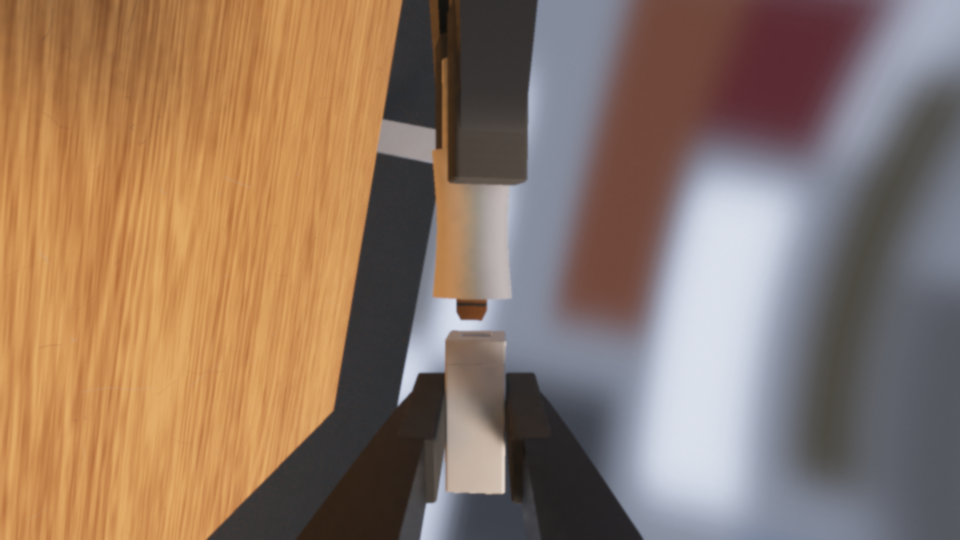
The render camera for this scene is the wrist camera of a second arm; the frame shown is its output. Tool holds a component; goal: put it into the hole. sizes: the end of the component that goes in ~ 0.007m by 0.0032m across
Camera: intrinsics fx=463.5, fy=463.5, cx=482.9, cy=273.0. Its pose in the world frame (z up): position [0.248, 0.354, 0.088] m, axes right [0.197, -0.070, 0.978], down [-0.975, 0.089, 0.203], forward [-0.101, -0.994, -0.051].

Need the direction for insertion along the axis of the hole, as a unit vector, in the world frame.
[-0.98, 0.00, 0.19]
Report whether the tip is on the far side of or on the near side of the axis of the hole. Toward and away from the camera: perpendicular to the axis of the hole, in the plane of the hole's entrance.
near side
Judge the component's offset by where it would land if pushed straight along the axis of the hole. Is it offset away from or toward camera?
Toward
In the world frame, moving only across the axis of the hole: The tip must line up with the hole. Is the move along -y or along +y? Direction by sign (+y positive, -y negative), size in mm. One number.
-12.9
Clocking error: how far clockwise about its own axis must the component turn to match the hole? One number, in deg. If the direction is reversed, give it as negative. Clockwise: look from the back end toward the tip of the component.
-2
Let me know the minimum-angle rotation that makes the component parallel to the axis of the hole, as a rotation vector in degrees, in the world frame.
[0, 0, 0]
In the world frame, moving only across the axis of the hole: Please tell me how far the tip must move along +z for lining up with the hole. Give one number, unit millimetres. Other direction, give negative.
0.0
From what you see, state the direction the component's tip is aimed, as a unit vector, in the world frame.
[-0.98, 0.00, 0.19]
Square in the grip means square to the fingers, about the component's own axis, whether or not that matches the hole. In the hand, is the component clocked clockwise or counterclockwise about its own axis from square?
clockwise
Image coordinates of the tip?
(471, 319)
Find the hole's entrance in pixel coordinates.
(476, 334)
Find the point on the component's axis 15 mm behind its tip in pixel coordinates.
(472, 255)
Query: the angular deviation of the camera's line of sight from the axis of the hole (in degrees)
77
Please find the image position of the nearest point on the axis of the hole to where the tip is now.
(476, 310)
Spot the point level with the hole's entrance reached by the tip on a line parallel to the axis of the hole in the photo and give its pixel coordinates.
(471, 346)
